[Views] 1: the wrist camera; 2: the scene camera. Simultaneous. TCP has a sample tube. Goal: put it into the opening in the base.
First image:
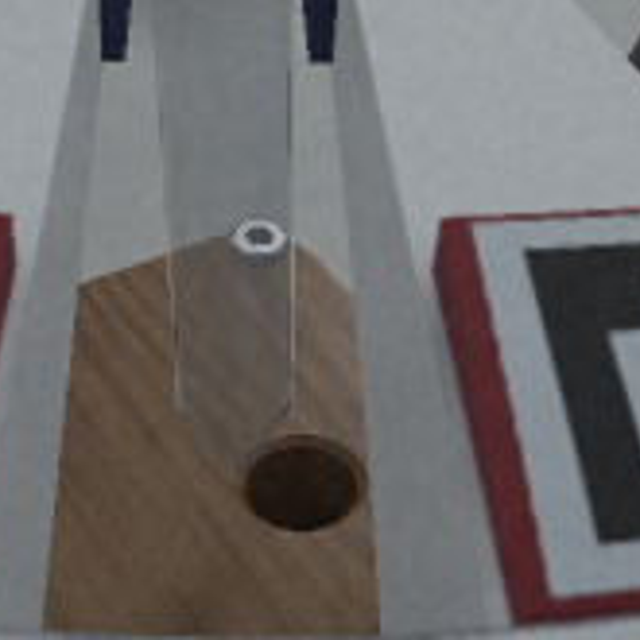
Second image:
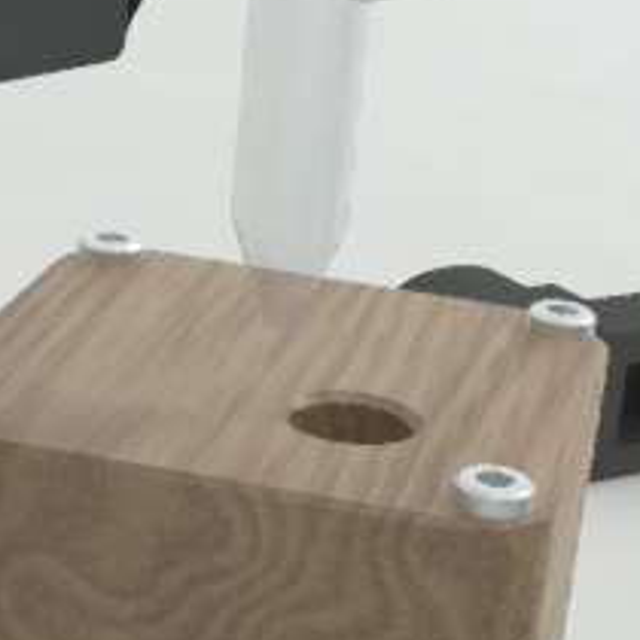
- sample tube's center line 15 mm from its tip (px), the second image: [295, 157]
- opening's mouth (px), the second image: [351, 416]
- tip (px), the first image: [236, 462]
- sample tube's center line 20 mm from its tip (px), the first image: [232, 309]
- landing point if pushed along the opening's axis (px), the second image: [272, 402]
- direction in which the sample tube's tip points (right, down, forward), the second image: [-0.10, 0.90, 0.42]
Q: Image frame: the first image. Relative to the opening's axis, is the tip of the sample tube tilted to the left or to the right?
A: right
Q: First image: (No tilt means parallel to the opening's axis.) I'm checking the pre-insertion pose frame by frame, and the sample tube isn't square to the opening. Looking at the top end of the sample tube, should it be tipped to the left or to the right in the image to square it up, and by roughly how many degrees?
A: To the right, about 2°
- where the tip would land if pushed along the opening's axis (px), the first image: [235, 508]
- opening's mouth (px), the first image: [301, 482]
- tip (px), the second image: [279, 324]
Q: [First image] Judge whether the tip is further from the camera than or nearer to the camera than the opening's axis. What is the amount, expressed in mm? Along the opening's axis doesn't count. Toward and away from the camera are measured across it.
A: 3.7 mm nearer
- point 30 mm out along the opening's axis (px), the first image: [316, 266]
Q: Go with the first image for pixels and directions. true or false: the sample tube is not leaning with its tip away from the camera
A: true
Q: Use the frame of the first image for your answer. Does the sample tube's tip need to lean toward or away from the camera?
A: It needs to lean away from the camera.
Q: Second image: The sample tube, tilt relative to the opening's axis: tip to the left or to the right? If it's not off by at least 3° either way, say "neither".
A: neither
